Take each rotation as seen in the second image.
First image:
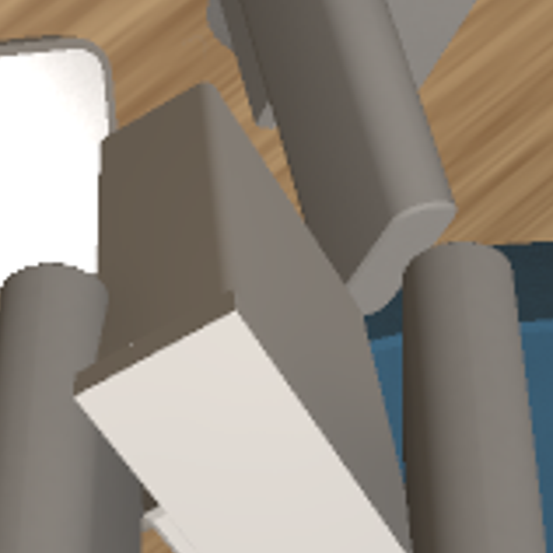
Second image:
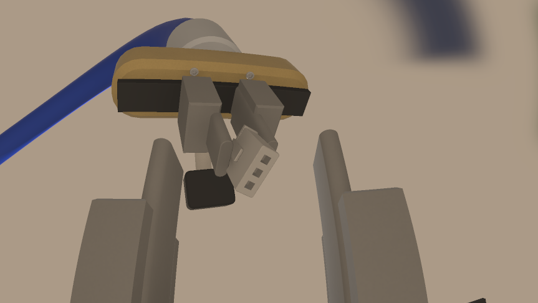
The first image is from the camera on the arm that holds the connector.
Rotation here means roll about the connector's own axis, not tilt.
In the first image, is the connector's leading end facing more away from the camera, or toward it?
Away

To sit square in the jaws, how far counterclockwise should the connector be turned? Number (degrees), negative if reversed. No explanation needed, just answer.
26

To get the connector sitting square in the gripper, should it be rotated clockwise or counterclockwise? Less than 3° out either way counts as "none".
Counterclockwise

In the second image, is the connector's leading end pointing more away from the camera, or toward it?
Toward
